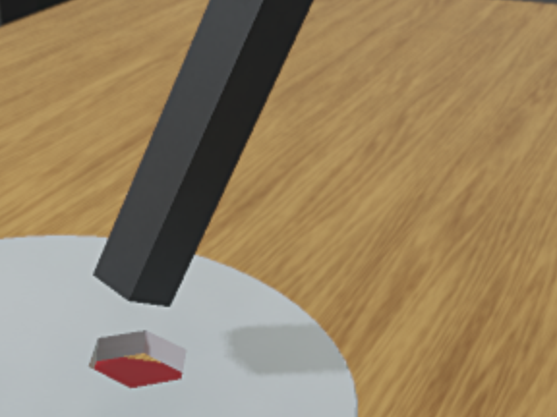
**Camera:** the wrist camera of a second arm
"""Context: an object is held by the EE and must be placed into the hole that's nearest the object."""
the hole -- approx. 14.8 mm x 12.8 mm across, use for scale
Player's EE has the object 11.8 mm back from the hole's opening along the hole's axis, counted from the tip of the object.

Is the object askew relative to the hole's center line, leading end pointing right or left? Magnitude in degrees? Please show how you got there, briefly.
Leading end at (134, 281)
30 mm back along its center line: (225, 78)
If it were straight, that would be at (151, 64)
The difference has a component of 75.5 px right
At about 8.27 px/mm, that's 75.5 / 8.27 = 9.1 mm
Its rear end leans asin(9.1 / 30) = 18° that way, so its leading end points left
=> 18° left

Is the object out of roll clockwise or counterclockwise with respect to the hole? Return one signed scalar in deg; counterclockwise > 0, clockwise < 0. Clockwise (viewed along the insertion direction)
0

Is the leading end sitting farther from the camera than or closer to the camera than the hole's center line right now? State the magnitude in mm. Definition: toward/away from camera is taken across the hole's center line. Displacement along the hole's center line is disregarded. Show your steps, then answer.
Leading end at (134, 281), hole at (138, 358)
Gap along the axis ≈ 11.8 mm
Pushed straight in, it lands at (128, 354)
Its miss has a component of 2.6 px farther from the camera
Scale that way ≈ 4.03 px/mm
Offset = 2.6 / 4.03 = 0.6 mm
=> 0.6 mm farther

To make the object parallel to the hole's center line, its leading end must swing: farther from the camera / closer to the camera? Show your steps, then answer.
If it were straight, the object would be seen about 60° from end-on
It's seen about 65° from end-on
Its rear end leans 65 - 60 = 5° farther from the camera, so its leading end points closer to the camera
=> farther
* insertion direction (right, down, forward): [-0.10, 0.87, 0.48]
